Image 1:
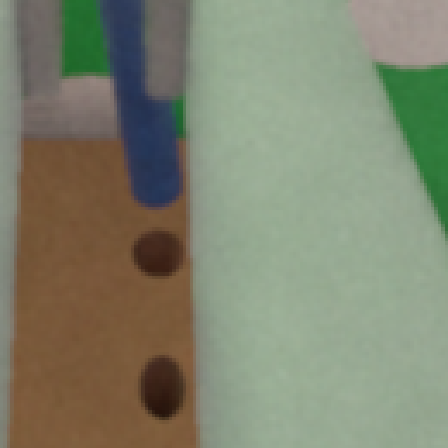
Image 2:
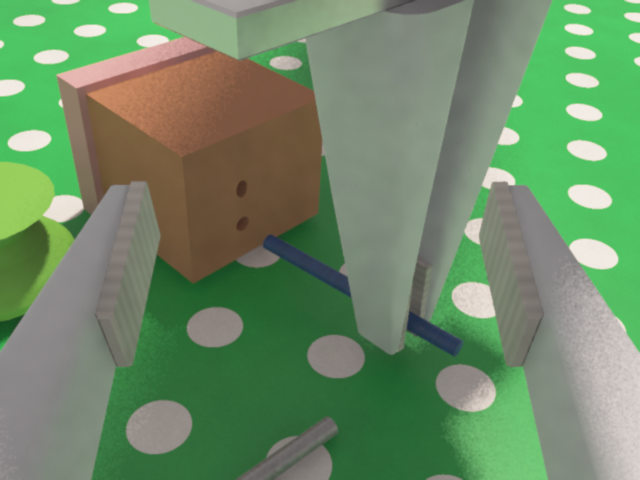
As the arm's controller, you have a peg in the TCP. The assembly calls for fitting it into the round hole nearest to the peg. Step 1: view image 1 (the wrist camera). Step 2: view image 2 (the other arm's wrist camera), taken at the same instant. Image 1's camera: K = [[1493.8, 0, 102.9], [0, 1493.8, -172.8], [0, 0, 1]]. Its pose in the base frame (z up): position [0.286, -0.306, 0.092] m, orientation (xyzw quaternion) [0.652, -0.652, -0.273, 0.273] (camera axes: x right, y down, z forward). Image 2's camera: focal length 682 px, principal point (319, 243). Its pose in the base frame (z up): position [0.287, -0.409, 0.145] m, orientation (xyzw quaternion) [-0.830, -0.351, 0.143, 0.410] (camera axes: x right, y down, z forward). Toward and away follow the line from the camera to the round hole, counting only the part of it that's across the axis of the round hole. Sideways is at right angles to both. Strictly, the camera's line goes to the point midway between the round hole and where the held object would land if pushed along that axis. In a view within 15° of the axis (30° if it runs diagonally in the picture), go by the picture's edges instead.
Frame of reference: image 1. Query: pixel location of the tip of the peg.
(156, 185)
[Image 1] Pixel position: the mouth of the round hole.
(158, 253)
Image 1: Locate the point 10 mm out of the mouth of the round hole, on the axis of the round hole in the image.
(161, 192)
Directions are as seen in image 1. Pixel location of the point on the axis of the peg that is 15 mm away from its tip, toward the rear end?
(140, 78)
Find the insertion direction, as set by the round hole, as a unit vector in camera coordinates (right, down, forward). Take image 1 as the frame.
[0.00, 0.70, 0.71]
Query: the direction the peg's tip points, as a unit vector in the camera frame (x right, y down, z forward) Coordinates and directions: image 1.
[0.10, 0.70, 0.71]
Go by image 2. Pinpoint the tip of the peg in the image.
(268, 241)
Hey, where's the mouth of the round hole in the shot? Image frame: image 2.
(242, 223)
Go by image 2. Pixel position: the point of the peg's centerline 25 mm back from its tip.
(340, 282)
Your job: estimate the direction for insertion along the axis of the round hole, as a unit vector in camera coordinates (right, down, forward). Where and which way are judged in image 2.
[-0.71, -0.47, 0.52]
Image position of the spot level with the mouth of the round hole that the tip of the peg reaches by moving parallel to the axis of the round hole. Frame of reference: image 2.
(243, 224)
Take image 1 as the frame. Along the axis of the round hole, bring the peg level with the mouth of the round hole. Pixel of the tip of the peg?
(153, 247)
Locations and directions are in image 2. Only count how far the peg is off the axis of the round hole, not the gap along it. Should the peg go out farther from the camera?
No
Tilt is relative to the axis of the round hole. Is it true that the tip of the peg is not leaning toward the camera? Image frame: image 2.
No
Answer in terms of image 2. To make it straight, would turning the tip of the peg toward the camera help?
No
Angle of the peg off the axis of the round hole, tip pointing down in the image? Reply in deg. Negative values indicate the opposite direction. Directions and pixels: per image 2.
+4
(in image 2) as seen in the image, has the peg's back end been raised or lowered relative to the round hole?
it's been raised.
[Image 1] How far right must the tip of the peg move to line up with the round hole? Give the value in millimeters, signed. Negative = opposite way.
+0.5
